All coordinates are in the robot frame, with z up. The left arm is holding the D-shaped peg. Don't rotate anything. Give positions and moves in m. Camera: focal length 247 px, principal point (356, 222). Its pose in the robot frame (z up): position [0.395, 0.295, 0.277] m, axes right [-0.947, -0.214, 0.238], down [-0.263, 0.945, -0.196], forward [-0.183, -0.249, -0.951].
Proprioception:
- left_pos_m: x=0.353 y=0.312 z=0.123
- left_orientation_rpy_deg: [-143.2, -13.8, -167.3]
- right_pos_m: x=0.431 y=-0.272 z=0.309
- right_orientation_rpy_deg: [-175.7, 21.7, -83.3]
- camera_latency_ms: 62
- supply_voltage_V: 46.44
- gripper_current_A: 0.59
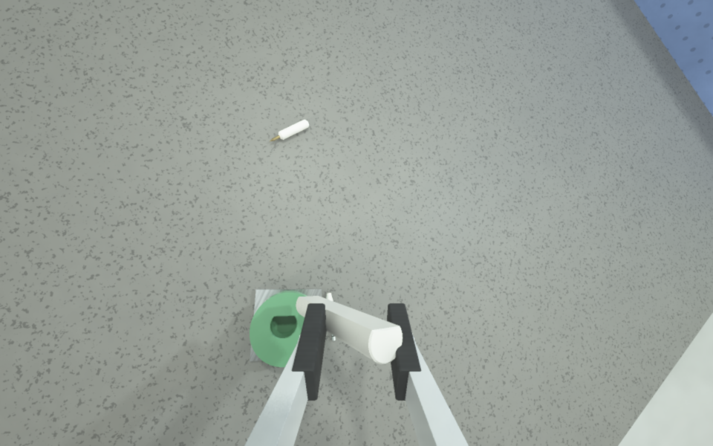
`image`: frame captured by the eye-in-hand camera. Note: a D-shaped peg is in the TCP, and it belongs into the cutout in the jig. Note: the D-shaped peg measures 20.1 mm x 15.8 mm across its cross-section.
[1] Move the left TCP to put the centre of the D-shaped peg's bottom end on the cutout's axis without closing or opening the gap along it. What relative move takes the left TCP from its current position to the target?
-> x=0.014 y=0.025 z=0.000
